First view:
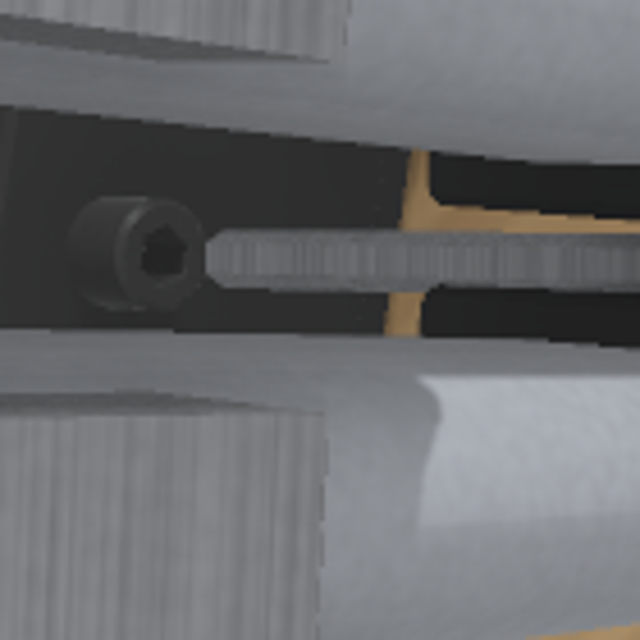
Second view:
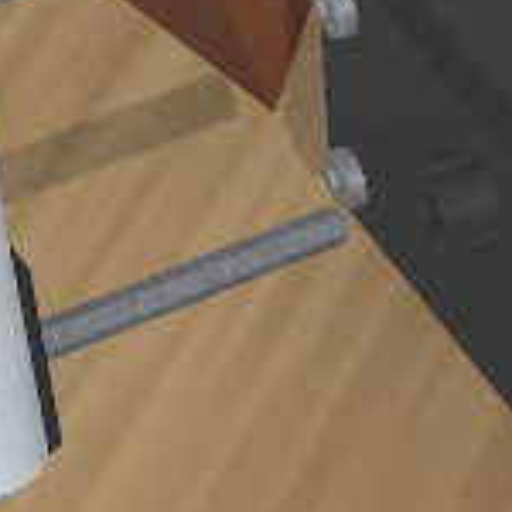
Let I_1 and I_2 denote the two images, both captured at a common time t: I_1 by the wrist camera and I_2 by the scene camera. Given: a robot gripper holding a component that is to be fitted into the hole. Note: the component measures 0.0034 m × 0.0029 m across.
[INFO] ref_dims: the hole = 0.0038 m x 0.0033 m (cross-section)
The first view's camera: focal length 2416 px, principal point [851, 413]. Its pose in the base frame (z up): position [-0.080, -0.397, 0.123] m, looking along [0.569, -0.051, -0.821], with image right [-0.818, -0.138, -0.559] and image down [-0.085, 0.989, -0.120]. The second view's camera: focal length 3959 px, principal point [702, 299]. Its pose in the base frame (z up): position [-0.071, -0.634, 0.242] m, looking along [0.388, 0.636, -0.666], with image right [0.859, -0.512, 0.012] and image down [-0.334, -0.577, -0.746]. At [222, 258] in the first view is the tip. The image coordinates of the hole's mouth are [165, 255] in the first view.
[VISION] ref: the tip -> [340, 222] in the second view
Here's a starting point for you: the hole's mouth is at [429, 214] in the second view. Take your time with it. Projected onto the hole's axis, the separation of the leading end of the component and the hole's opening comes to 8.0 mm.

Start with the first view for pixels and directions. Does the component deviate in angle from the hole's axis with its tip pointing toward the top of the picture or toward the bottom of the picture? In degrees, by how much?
Down, 2°
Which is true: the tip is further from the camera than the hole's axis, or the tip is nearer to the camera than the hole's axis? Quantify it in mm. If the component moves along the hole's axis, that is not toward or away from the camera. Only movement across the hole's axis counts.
Nearer, 2.4 mm
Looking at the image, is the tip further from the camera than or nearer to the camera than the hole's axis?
Nearer
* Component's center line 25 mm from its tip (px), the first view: [544, 264]
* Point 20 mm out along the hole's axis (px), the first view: [398, 272]
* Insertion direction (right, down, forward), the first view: [-0.82, -0.08, 0.57]
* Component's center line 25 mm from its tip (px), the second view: [64, 332]
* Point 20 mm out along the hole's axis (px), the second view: [211, 294]
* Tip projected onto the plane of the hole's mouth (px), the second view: [426, 191]
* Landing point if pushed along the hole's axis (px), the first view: [133, 252]
